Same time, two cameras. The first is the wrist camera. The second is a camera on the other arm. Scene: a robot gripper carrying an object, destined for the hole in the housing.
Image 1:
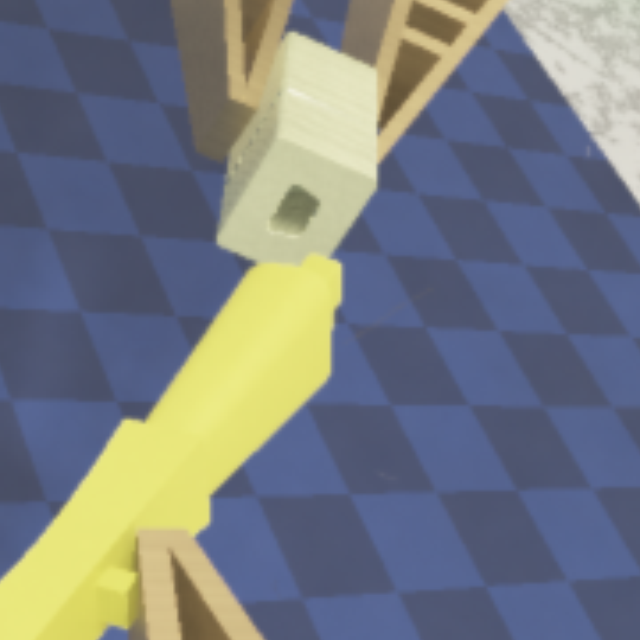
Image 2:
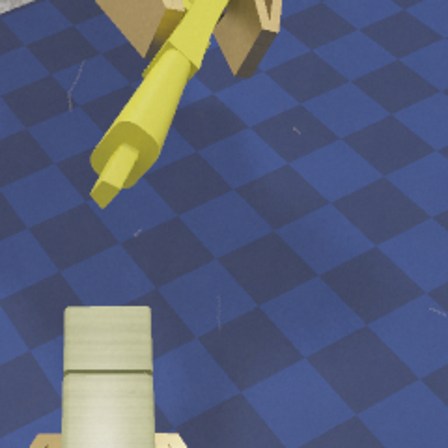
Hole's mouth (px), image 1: [294, 213]
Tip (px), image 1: [325, 280]
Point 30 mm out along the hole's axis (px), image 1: [279, 399]
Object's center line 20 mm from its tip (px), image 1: [228, 397]
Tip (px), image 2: [103, 193]
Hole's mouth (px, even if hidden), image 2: [107, 335]
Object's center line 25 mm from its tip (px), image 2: [158, 92]
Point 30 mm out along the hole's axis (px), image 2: [106, 174]
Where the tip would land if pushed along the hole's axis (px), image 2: [104, 308]
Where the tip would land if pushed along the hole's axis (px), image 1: [331, 164]
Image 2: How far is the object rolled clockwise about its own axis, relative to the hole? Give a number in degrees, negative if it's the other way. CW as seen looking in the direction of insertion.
-31
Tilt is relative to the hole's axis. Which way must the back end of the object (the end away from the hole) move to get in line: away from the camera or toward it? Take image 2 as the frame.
Toward it
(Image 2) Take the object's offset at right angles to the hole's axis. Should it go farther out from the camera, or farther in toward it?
Farther out from the camera, 6.3 mm.
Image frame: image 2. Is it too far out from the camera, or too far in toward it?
Too far in toward the camera, 6.3 mm.
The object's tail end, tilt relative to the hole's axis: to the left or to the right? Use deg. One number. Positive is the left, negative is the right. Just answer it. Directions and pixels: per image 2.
-21
